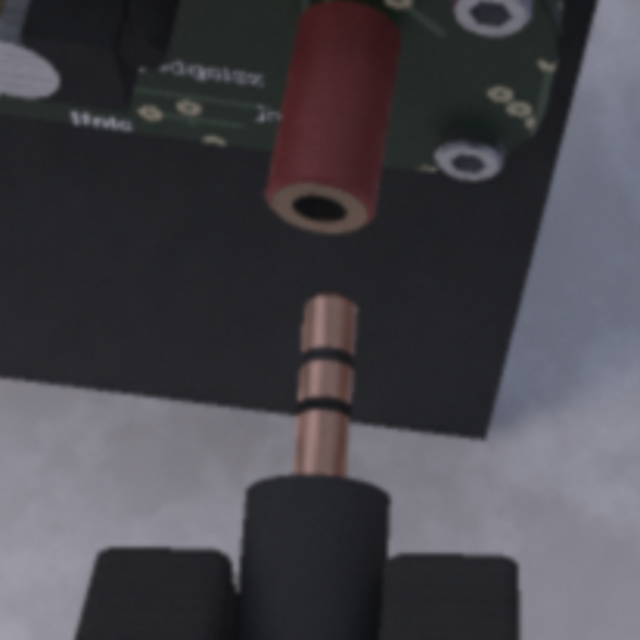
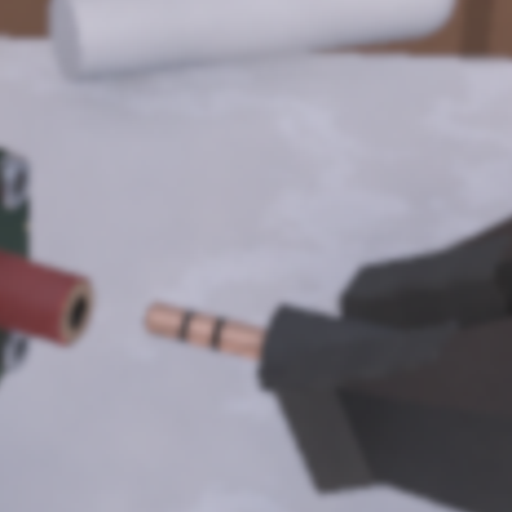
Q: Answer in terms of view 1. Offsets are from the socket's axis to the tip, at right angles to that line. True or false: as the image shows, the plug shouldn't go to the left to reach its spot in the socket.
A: False

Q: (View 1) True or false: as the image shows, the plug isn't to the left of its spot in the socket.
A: True

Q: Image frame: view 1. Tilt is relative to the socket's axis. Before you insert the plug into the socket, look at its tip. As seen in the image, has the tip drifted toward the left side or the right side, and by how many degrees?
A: The left side, 5 degrees

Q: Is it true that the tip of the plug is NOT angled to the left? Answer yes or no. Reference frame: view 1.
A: no

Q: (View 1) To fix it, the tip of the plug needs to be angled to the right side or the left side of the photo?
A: It needs to be angled to the right side.

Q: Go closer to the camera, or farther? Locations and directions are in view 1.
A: Farther.

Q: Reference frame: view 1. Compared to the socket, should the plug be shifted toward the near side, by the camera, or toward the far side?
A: Toward the far side, 0.9 mm.

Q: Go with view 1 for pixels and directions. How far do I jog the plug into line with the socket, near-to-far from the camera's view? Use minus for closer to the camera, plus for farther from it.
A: +0.9 mm
